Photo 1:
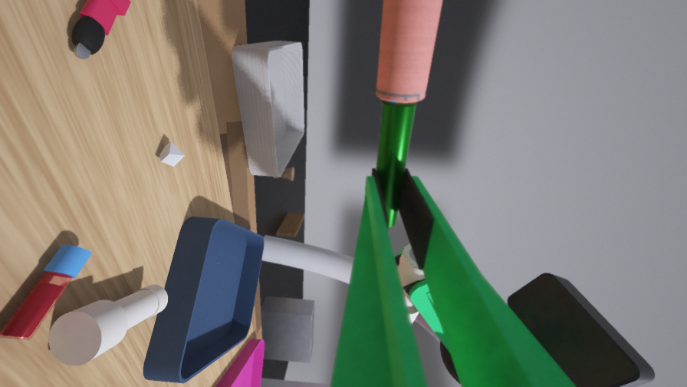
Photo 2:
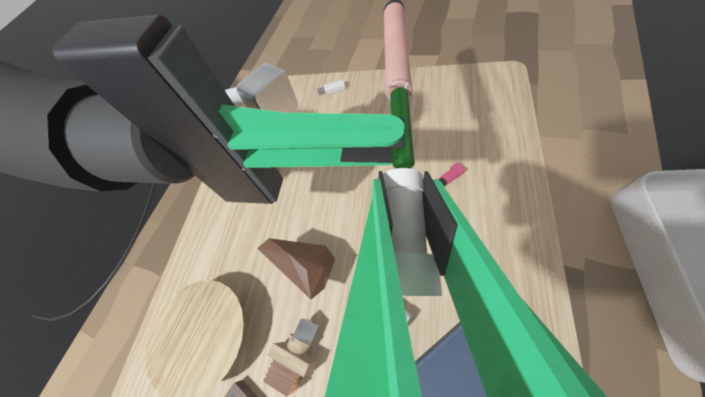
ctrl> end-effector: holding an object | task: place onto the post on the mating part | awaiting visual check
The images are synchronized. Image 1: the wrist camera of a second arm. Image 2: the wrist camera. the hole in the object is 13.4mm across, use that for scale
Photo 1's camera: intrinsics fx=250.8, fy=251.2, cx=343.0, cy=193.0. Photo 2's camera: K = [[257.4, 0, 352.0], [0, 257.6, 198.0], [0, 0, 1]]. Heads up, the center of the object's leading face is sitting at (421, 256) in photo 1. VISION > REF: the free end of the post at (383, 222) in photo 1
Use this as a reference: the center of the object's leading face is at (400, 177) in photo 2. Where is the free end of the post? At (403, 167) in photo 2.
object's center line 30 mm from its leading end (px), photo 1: (405, 288)
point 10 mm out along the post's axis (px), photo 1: (381, 236)
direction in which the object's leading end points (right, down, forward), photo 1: [0.15, -0.81, -0.57]
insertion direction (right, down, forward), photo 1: [0.01, -0.82, -0.57]
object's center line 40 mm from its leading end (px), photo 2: (405, 269)
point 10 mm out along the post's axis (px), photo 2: (404, 182)
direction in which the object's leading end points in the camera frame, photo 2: [0.01, -0.94, 0.34]
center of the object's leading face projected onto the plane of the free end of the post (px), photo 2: (398, 141)
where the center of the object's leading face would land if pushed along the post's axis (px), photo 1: (429, 227)
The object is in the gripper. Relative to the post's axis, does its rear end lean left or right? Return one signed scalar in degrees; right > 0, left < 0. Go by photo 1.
-8
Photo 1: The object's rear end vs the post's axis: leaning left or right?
left
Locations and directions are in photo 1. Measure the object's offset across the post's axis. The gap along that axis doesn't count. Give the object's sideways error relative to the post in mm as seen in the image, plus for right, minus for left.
+22.0 mm
